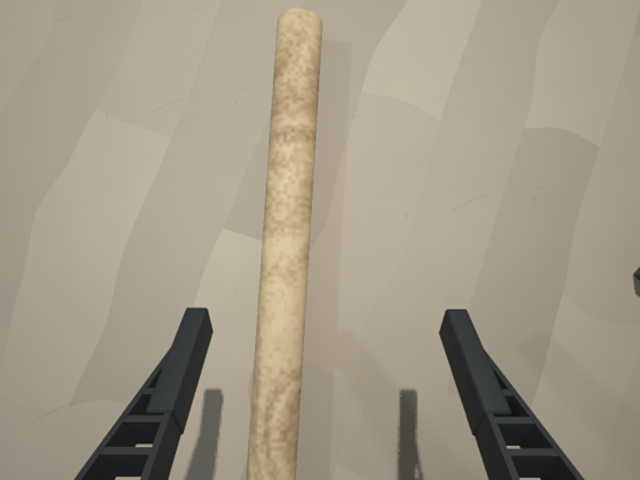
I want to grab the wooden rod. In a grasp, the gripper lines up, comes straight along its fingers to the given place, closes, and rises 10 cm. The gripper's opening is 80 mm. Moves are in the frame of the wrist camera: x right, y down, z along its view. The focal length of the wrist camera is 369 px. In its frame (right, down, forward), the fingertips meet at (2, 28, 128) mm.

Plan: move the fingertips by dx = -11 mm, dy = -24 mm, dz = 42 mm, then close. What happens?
It's held firmly, and lifts cleanly.
